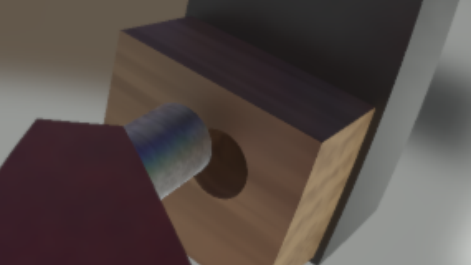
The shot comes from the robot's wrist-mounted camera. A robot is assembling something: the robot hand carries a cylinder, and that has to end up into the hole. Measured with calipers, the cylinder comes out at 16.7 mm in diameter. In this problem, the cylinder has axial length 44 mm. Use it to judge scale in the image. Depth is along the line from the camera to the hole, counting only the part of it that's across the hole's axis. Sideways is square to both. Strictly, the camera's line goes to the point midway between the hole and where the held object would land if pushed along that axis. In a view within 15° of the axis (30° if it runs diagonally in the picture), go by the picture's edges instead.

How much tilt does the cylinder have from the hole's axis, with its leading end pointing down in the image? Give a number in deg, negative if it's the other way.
-7
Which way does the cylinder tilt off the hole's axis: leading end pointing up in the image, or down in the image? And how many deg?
7° up
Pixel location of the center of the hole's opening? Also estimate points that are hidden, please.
[217, 164]
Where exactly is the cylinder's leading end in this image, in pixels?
[182, 136]
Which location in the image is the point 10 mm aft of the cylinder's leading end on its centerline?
[154, 155]
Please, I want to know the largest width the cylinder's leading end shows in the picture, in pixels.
66
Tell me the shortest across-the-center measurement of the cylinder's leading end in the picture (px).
47
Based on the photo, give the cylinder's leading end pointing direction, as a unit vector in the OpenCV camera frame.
[0.66, -0.26, 0.70]
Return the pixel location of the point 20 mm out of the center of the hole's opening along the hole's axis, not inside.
[156, 194]
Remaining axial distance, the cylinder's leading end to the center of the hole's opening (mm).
6.7 mm
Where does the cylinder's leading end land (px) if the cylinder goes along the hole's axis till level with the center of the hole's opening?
[201, 128]
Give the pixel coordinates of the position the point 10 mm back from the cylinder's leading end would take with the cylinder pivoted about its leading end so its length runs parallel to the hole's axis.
[151, 149]
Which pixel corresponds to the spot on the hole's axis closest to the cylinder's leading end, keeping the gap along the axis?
[198, 173]
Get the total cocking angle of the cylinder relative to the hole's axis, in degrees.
7
